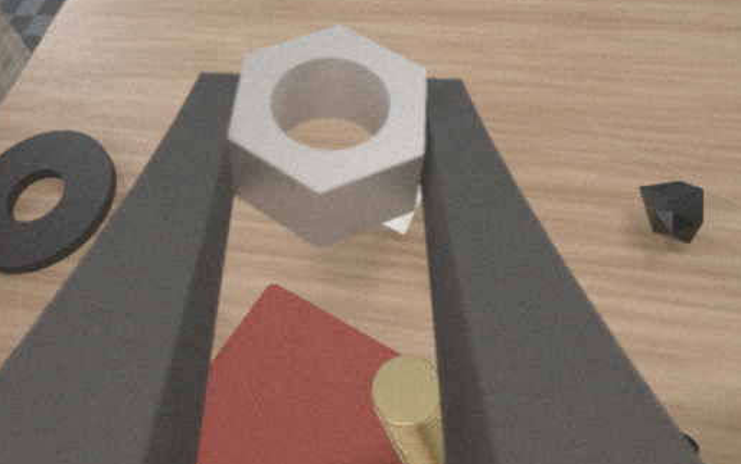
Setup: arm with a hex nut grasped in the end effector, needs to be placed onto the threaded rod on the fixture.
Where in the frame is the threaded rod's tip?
(405, 388)

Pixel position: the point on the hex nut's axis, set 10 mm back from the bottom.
(330, 118)

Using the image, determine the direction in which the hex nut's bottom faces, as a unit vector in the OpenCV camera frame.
[-0.02, 0.68, 0.74]

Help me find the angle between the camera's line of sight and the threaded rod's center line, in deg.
24

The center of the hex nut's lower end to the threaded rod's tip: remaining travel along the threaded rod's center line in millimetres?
84.7 mm

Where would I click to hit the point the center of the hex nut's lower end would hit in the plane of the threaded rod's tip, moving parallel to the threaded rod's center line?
(421, 389)

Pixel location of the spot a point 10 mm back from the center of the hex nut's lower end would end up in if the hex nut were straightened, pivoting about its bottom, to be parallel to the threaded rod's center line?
(312, 120)

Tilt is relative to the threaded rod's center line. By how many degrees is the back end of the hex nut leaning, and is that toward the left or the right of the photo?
14°, toward the right.

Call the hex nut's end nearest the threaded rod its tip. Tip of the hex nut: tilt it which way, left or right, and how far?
14° to the right

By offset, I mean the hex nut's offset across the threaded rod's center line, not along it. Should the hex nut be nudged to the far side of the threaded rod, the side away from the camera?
Yes

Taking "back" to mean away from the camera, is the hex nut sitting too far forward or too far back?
too far forward
